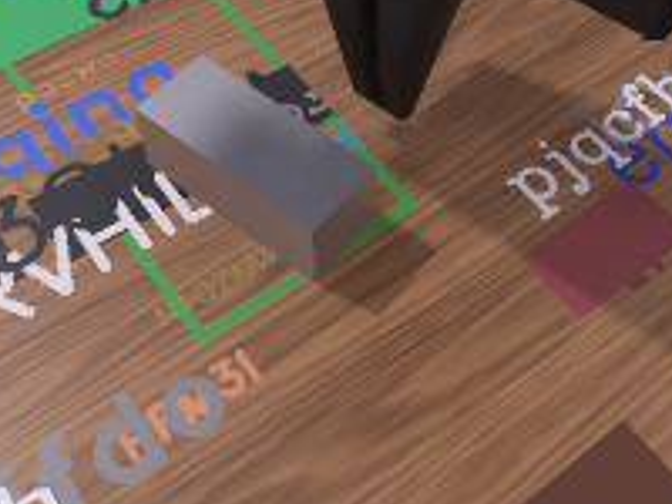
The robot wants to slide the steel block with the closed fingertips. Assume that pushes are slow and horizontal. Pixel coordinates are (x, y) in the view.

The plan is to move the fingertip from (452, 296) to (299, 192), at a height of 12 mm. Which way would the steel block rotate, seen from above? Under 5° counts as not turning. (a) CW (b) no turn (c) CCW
b
